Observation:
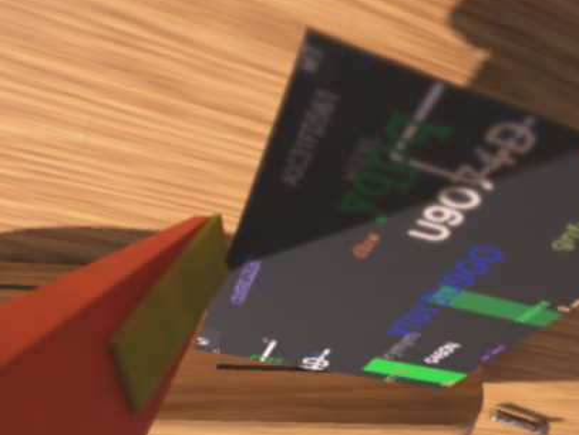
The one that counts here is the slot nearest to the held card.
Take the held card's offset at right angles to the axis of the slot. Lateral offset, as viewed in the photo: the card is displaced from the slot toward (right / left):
Left
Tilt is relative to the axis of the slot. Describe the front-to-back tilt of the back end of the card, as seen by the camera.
Leaning toward the camera
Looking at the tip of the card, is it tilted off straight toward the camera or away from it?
Away
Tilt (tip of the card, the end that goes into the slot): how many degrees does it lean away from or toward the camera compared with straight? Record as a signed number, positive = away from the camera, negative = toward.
8°
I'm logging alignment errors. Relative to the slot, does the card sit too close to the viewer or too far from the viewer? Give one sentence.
It sits too close to the viewer.
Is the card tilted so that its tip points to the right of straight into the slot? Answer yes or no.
no
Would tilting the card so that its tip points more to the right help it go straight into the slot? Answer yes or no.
yes
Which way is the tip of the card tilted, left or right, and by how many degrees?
Left, 19 degrees
